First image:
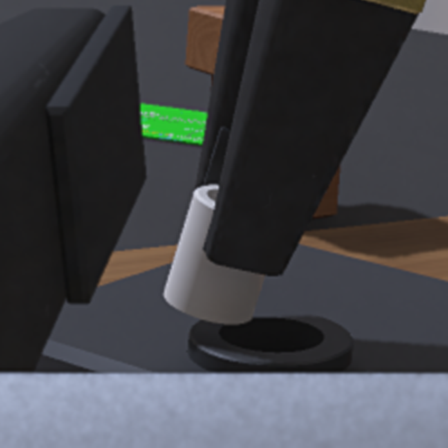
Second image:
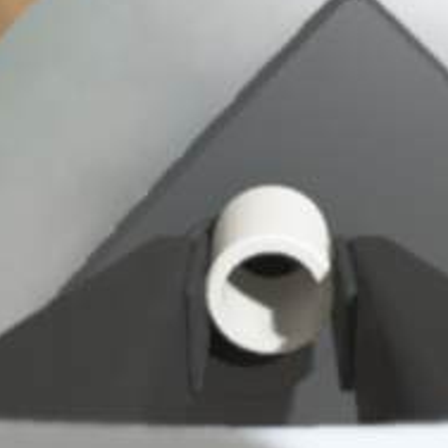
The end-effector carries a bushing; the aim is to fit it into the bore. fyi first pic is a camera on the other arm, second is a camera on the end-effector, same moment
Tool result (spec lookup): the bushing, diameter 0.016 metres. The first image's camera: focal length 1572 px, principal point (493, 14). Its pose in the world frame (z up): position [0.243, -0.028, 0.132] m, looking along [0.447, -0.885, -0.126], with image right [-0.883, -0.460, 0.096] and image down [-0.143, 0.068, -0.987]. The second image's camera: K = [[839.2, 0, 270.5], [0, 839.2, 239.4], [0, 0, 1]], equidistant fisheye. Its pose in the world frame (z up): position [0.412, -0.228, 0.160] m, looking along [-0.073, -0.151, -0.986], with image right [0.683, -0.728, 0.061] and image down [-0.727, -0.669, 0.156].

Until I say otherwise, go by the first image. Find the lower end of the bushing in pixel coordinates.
(208, 304)

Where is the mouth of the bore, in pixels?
(271, 334)

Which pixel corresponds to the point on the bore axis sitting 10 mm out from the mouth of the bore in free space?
(276, 279)

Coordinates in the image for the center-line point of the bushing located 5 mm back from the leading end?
(216, 277)

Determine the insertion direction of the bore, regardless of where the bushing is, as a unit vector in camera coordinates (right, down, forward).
[-0.10, 0.99, 0.13]

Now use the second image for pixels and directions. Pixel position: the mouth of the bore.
(248, 308)

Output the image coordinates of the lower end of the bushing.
(270, 240)

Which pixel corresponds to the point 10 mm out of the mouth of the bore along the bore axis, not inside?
(250, 326)

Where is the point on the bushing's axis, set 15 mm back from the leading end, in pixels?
(270, 282)

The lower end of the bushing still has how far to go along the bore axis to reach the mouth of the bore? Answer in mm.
4.3 mm

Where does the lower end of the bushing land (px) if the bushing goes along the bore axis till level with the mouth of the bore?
(269, 235)

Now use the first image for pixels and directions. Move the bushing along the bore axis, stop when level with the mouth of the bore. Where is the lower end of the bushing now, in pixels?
(206, 328)

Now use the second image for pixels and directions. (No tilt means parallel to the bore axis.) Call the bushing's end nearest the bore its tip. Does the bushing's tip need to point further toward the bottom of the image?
Yes

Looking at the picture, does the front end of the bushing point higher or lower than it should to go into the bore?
higher

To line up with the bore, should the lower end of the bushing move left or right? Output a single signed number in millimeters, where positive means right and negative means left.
-3.2

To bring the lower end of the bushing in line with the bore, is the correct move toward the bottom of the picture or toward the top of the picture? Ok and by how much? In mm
Down, 11.1 mm

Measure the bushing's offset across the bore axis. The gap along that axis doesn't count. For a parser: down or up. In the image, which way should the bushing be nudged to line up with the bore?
down

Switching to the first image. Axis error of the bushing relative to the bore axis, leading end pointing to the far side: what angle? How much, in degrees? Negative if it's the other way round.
1.8
